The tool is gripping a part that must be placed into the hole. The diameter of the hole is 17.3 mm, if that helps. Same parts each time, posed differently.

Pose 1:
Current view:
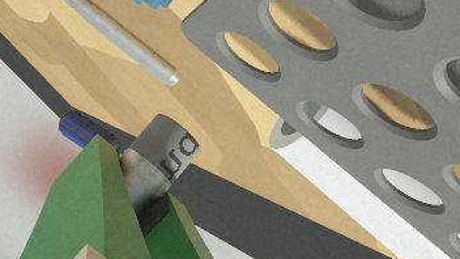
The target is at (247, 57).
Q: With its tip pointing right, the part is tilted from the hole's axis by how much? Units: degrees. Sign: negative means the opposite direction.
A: 3

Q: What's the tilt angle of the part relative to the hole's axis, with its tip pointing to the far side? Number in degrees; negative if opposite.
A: -2

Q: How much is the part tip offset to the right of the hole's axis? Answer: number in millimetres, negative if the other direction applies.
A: -3

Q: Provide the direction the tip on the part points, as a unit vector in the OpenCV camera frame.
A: [0.65, -0.75, 0.15]

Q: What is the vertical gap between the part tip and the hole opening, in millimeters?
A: 27 mm

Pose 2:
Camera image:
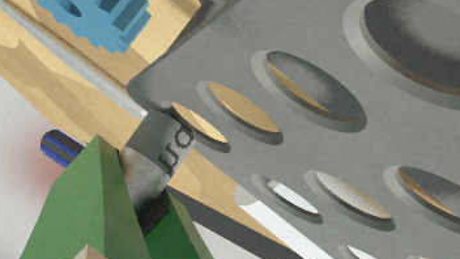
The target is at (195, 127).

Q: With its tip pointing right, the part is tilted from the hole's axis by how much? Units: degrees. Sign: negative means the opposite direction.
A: -1

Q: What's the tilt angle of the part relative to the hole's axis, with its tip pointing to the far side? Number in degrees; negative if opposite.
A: -1

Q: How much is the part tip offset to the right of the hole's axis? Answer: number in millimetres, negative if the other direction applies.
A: -5

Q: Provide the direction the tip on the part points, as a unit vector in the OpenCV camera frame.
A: [0.58, -0.80, 0.18]

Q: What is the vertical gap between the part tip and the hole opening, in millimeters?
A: 0 mm

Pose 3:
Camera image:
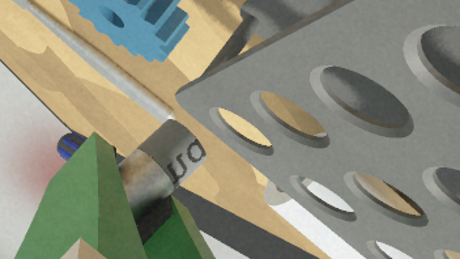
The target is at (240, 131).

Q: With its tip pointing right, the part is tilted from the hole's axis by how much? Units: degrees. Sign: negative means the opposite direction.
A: 10

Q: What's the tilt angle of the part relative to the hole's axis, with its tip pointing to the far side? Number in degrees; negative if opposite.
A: 3

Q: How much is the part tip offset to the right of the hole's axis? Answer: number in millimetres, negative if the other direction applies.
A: -10

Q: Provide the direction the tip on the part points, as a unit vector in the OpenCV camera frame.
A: [0.73, -0.65, 0.23]

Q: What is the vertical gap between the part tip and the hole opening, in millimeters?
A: 11 mm

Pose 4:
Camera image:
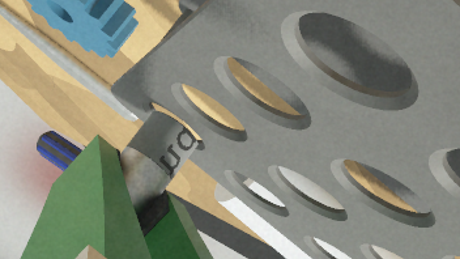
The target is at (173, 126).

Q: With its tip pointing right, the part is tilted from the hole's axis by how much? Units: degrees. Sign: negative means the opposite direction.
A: 0

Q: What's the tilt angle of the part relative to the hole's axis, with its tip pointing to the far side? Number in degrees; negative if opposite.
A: 0

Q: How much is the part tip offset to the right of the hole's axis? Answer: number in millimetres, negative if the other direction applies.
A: 1

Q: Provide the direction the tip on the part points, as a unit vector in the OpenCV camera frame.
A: [0.60, -0.77, 0.20]

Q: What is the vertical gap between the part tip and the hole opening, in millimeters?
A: 1 mm

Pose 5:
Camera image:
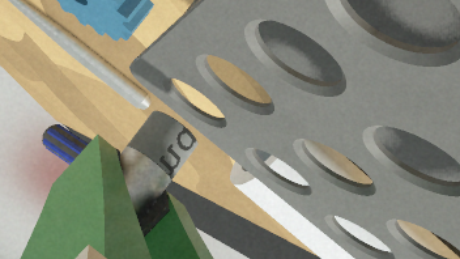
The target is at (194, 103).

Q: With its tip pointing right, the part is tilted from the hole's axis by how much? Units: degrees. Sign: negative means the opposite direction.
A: 0

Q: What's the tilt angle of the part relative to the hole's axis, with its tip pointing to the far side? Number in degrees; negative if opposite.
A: 0

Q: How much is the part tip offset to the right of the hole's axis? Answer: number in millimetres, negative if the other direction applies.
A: 0

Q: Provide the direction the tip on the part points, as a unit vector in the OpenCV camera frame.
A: [0.60, -0.77, 0.20]

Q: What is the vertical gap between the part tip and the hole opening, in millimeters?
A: 8 mm

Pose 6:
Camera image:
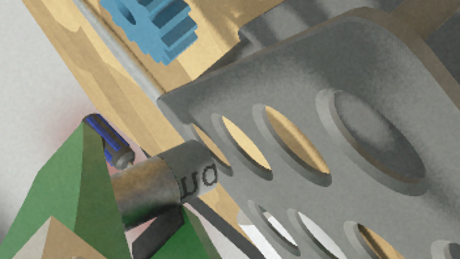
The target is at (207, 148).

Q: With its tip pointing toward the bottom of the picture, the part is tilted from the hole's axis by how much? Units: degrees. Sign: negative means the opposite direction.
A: 14

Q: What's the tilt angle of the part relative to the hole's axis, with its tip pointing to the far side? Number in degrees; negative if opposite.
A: 17

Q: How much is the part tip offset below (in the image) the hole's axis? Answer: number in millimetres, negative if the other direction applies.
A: 2

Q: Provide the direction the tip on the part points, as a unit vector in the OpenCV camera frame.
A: [0.86, -0.35, 0.38]

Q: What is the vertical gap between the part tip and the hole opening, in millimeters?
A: 5 mm

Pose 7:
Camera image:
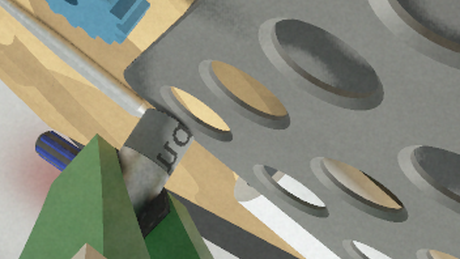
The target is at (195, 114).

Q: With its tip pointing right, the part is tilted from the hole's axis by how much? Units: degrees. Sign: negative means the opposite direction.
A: -4

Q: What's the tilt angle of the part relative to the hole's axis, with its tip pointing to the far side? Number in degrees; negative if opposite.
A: -1

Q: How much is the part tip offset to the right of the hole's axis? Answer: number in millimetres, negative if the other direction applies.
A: -3

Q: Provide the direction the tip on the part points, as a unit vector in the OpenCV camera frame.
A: [0.55, -0.82, 0.18]

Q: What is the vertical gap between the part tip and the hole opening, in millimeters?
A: 1 mm

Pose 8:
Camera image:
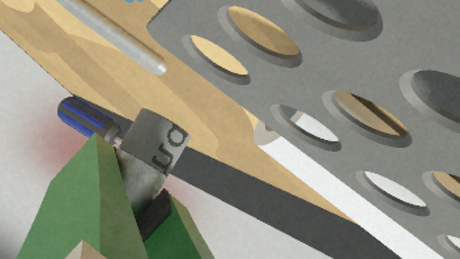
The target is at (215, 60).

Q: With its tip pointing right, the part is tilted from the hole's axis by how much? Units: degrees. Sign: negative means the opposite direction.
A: -4

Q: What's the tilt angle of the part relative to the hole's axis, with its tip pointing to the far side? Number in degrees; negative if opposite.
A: -5

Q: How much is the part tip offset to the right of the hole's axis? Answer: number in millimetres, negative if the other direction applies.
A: -1

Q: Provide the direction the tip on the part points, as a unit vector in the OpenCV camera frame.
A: [0.51, -0.86, 0.07]

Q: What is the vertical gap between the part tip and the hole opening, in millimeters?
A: 19 mm
